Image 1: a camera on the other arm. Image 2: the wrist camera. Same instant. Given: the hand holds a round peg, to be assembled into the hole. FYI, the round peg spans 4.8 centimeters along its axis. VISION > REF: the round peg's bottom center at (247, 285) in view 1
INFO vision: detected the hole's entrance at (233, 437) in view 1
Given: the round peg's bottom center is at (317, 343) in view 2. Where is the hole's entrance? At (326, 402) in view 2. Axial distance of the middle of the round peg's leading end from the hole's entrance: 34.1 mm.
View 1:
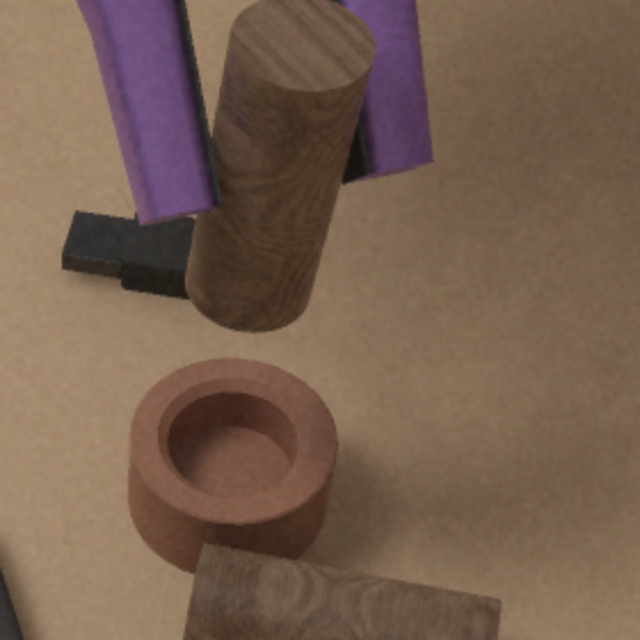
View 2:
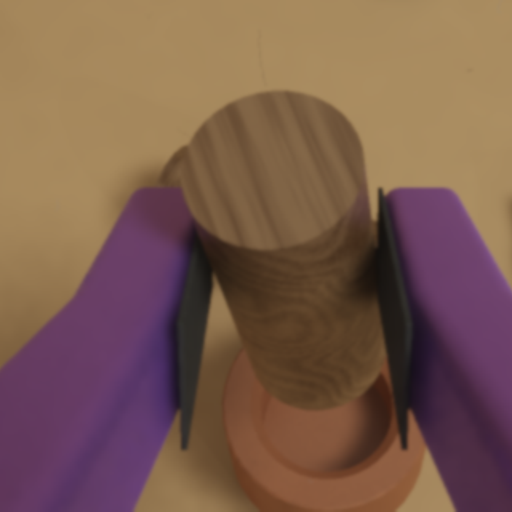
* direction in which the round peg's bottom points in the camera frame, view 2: [0.12, 0.55, 0.83]
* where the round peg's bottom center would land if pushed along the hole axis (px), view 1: (234, 418)
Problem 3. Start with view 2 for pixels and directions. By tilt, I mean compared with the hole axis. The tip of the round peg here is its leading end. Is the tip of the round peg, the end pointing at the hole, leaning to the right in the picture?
Yes
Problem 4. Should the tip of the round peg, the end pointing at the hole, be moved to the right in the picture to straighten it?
No
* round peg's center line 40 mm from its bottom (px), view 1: (292, 86)
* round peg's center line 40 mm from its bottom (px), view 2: (281, 202)
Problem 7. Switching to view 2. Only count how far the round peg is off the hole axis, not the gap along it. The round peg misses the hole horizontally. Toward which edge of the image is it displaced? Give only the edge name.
left
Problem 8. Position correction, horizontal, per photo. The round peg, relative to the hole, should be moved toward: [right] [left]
Right
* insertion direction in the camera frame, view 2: [0.03, 0.56, 0.83]
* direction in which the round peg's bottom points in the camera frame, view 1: [-0.01, 0.57, 0.82]
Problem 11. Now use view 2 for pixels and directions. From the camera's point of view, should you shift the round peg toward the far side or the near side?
The far side
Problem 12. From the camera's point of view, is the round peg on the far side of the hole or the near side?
The near side
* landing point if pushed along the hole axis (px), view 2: (319, 424)
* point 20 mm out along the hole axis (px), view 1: (240, 362)
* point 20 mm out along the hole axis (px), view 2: (326, 356)
